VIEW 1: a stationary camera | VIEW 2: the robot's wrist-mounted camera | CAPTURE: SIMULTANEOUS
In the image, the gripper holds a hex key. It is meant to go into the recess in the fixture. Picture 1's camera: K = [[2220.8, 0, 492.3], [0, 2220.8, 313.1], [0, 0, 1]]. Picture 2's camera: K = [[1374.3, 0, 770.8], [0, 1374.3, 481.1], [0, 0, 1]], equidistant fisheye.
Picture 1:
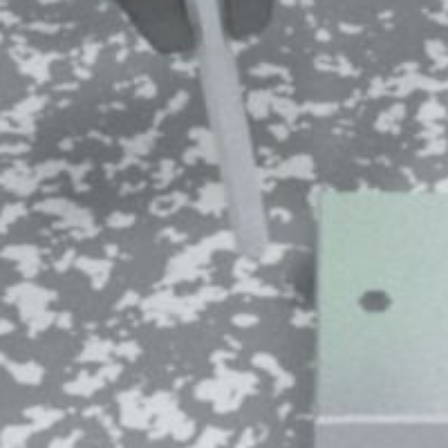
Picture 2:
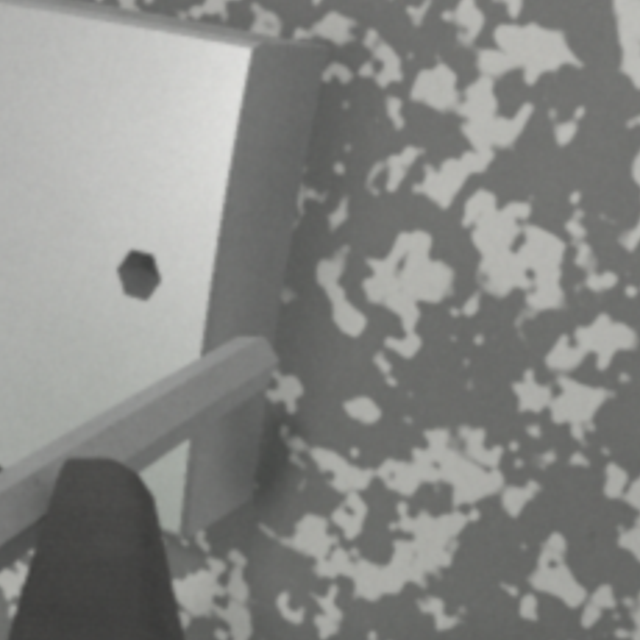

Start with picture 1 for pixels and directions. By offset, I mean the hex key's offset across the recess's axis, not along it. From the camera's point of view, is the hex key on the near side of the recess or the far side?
The far side.

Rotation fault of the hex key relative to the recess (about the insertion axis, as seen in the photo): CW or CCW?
CCW

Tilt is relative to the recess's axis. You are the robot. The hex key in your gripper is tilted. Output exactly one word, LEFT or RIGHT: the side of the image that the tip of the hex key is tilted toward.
RIGHT

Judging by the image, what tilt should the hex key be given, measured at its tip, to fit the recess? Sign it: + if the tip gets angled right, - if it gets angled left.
-6°

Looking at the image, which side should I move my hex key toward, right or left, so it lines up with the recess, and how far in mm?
Right, 18.9 mm
